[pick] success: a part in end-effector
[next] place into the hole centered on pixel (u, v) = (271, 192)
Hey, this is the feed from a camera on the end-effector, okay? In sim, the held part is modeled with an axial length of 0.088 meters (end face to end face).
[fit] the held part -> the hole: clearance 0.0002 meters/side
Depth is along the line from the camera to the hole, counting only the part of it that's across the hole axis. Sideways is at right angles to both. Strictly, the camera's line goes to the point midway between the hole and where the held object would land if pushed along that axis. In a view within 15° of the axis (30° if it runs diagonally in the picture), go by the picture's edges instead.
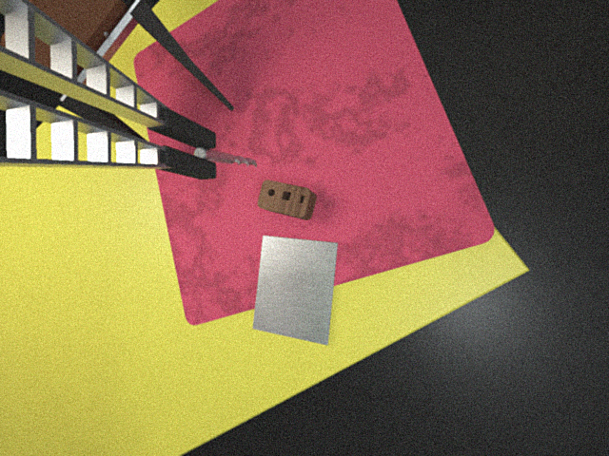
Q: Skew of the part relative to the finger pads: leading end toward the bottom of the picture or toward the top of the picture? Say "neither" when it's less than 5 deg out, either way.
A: up
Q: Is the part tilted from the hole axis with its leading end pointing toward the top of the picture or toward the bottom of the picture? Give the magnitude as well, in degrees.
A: 9 deg up
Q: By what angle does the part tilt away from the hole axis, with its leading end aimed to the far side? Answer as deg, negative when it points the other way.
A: 14
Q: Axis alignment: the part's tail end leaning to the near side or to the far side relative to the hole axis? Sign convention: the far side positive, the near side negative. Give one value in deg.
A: -14
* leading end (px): [255, 163]
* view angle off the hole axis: 28 deg
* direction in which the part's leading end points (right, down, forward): [0.18, -0.16, 0.97]
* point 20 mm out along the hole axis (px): [262, 188]
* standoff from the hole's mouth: 0.045 m
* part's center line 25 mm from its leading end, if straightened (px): [239, 153]
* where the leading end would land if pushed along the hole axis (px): [276, 177]
